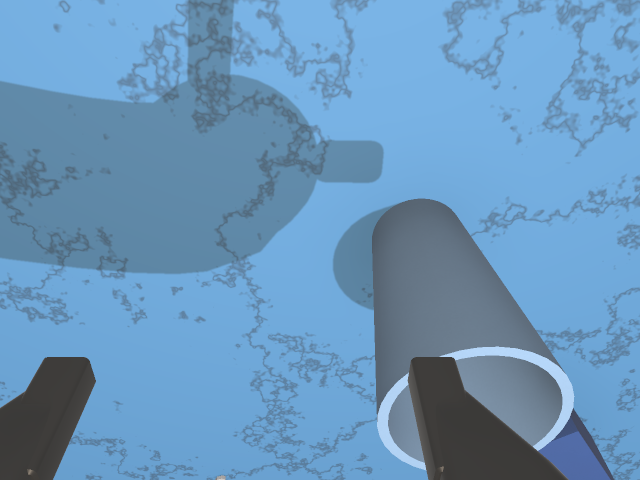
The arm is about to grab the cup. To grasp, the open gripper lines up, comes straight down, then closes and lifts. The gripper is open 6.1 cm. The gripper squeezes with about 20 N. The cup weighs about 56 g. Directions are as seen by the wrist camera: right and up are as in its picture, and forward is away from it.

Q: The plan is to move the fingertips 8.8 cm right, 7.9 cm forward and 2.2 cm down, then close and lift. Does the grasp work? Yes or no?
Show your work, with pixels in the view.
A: Open fingertips: [447, 376] and [621, 376]
Their height above the table: 8.8 cm
Way in: clear.
The fingers overlap it by 1.7 cm from their tips.
Width at the pads: 0.3 cm
Once gripped, the pads press on it head-on.
Weight: about 56 g
Center of mass: [438, 307], 2.8 cm horizontally from the middle of where it's gripped
The pads can hold that.
Answer: Yes

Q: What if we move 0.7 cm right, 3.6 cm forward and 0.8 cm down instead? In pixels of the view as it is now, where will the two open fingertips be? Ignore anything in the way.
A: [179, 364] and [411, 364]

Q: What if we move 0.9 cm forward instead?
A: [112, 358] and [401, 358]

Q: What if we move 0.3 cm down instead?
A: [93, 383] and [408, 382]
